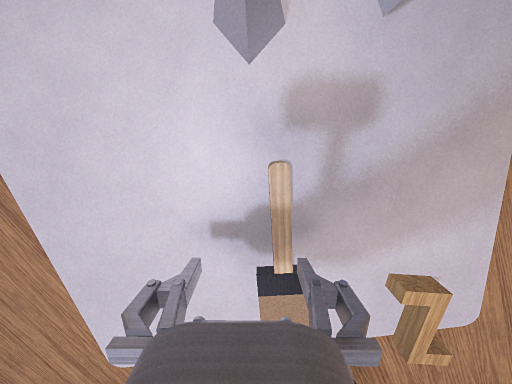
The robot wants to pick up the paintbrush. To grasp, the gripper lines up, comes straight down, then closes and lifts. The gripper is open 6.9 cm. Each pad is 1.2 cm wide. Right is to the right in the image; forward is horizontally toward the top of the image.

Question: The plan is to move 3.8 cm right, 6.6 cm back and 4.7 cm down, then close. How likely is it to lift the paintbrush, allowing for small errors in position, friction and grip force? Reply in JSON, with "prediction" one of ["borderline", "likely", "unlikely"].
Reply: {"prediction": "likely"}

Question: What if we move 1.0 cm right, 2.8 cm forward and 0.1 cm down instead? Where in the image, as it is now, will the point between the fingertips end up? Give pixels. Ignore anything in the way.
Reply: (263, 229)

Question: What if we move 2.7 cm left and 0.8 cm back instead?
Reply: (212, 274)

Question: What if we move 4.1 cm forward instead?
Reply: (248, 212)
